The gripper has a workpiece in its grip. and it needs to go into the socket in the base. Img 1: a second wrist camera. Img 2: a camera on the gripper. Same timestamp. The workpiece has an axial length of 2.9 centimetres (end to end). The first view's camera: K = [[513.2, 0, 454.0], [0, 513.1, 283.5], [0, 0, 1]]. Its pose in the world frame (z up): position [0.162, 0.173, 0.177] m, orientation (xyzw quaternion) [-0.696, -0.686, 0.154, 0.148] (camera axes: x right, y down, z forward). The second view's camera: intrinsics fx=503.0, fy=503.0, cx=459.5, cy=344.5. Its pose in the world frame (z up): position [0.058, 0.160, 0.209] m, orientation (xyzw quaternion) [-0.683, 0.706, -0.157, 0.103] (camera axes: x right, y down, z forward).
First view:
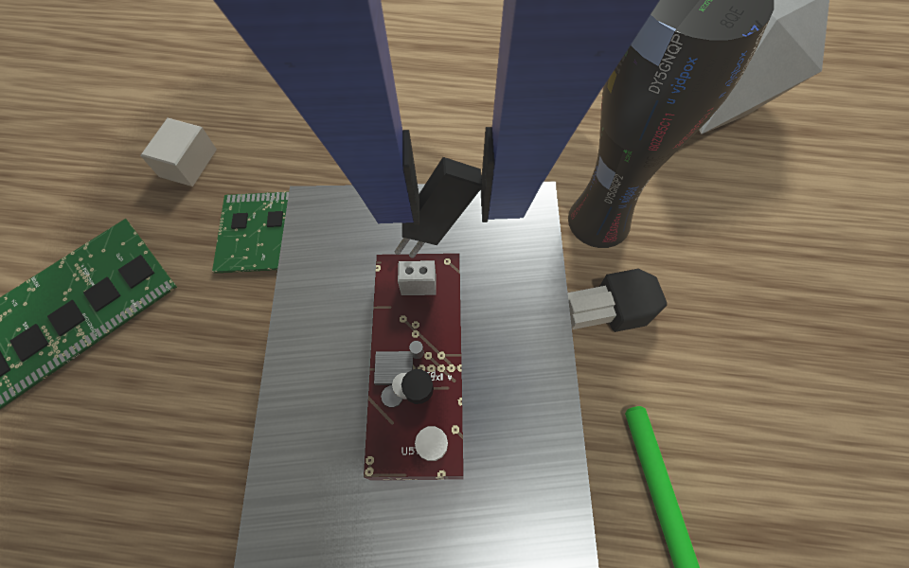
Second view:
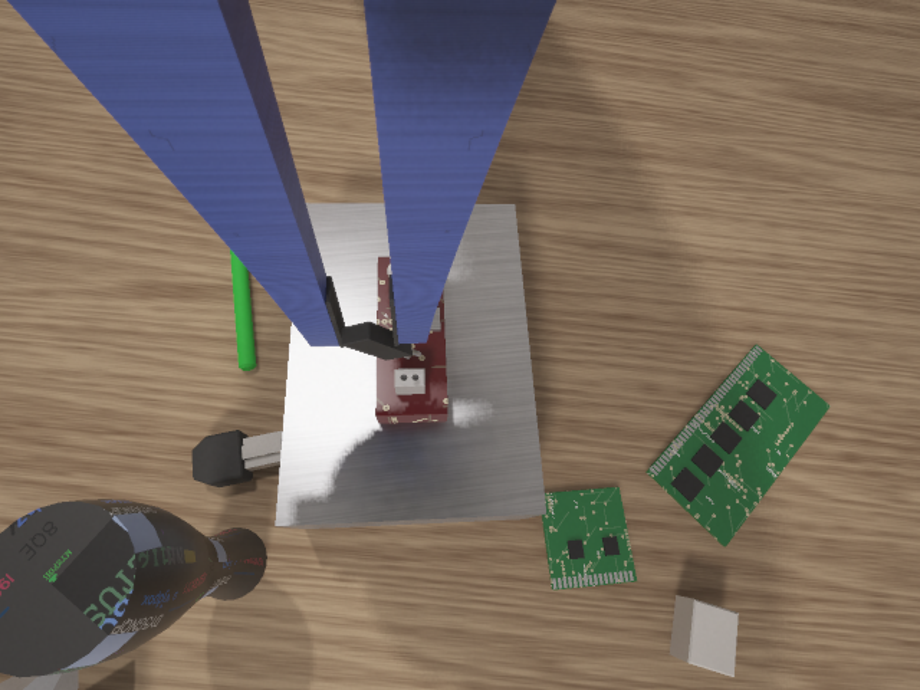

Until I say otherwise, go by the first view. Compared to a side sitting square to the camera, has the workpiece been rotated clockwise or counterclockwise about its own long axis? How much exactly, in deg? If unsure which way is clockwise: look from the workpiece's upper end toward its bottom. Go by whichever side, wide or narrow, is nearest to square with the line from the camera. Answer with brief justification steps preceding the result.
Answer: Across its bottom, its midline runs from [394, 251] to [414, 256]
Square to the camera, that would run from [395, 247] to [413, 260]
So it's rolled about 29° counterclockwise
So: 29 degrees counterclockwise
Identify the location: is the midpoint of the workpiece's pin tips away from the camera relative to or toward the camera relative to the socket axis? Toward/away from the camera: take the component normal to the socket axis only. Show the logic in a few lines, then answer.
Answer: The first view: bottom at [404, 253], socket at [416, 270]
The second view: bottom at [413, 355], socket at [409, 377]
Let g be the gap along the axis, d the offset away from the first view's camera, and s the offset to the right in the first view
s ≈ -1.9 mm
In the first view it looks 4.1 mm out along the axis: 0.45 g + 0.89 d + 0.01 s = 4.1
In the second view it looks 6.0 mm out along the axis: 0.3 g - 0.95 d - 0.12 s = 6.0
Solving: g = 13.0 mm, d = -2.0 mm
So: Toward
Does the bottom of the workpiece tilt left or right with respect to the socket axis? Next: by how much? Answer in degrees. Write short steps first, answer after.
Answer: Bottom at [404, 253]
20 mm back along its center line: [442, 200]
If it were straight, that would be at [394, 204]
The difference has a component of 49.2 px right
At about 5.17 px/mm, that's 49.2 / 5.17 = 9.5 mm
Its upper end leans asin(9.5 / 20) = 28° that way, so its bottom points left
So: 28 degrees left
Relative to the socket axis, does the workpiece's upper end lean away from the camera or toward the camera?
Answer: Away
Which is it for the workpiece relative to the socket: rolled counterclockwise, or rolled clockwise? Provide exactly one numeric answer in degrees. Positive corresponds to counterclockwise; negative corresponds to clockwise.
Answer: 1
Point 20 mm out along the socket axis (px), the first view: [408, 229]
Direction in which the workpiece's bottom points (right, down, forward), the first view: [-0.45, 0.48, 0.75]
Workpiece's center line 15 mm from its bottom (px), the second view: [385, 345]
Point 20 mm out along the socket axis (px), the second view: [407, 354]
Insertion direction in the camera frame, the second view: [-0.07, 0.36, 0.93]
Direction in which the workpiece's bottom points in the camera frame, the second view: [0.39, 0.20, 0.90]
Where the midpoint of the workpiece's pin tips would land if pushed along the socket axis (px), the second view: [414, 370]
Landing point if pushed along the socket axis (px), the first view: [409, 278]
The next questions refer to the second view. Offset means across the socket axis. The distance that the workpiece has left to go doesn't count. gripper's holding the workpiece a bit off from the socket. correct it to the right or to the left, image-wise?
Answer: to the left
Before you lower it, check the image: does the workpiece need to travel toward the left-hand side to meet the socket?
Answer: Yes
